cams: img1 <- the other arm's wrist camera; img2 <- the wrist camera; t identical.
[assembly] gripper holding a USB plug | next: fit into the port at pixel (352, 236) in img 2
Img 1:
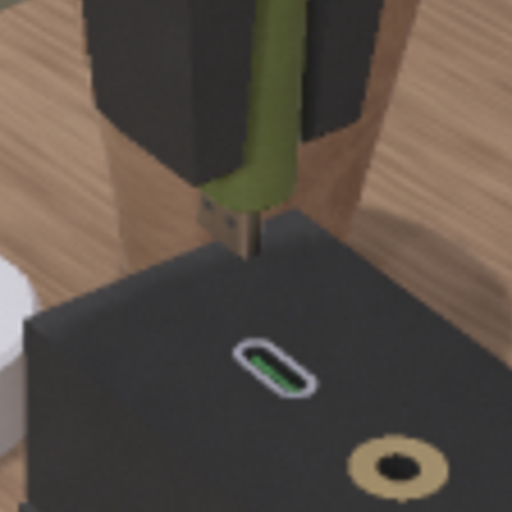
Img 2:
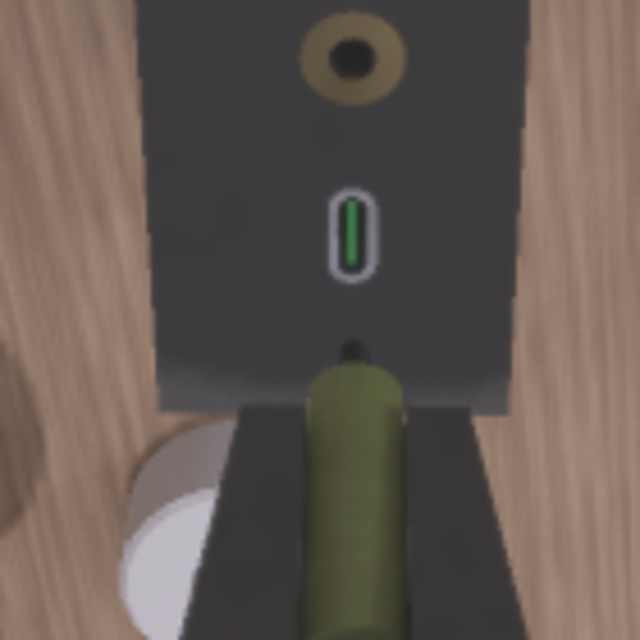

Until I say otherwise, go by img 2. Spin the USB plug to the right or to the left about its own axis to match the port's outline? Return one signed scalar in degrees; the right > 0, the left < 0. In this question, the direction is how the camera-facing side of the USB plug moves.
0
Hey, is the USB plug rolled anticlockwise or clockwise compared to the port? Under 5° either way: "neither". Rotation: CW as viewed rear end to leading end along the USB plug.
neither
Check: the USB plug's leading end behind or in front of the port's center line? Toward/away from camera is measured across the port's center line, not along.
behind
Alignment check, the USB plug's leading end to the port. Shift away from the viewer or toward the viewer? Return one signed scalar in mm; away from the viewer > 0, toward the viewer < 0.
-8
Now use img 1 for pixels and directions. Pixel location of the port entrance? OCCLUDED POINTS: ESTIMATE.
(275, 368)
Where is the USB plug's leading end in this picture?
(228, 238)
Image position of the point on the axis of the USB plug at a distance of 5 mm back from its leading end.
(230, 194)
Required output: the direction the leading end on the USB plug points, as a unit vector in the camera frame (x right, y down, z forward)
[0.01, 0.75, 0.66]
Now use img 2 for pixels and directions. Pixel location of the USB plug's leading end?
(355, 375)
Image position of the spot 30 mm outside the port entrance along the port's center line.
(351, 440)
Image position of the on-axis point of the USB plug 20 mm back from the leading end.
(354, 521)
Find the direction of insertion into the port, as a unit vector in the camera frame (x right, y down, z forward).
[0.01, -0.56, 0.83]
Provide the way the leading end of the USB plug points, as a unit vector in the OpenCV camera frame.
[0.01, -0.56, 0.83]
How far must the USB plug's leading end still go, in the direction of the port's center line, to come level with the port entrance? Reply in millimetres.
11 mm
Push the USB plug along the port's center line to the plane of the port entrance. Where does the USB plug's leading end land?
(355, 304)
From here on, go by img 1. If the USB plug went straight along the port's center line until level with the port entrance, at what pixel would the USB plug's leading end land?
(224, 331)
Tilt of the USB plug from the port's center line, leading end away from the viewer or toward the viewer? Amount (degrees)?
0°
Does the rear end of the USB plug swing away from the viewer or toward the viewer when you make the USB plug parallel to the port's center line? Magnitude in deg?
0°
